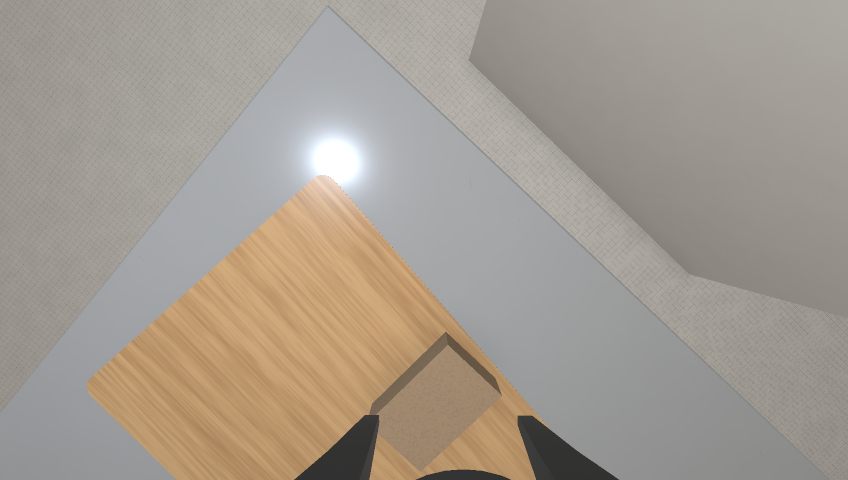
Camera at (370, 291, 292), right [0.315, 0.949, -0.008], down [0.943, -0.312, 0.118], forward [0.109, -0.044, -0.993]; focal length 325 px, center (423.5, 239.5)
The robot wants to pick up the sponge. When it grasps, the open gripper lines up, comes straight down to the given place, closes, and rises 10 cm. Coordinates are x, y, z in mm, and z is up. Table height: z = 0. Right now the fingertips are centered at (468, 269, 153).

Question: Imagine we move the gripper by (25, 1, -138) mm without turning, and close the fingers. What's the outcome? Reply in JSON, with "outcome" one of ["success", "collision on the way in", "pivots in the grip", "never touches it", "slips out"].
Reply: {"outcome": "slips out"}

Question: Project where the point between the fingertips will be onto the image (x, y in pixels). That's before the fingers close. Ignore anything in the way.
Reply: (447, 340)

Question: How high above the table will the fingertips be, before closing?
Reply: 15 mm

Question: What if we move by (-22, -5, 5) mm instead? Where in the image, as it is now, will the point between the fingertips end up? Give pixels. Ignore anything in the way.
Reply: (422, 386)

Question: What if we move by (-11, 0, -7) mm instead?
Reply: (440, 389)

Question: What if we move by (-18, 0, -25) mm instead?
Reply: (434, 357)

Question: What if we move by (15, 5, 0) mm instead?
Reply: (468, 444)
